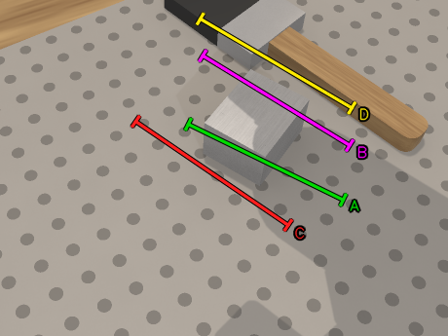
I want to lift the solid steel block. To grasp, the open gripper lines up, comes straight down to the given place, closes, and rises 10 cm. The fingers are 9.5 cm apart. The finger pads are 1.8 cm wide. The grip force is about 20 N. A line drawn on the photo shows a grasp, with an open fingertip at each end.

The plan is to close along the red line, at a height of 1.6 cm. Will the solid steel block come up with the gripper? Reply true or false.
false
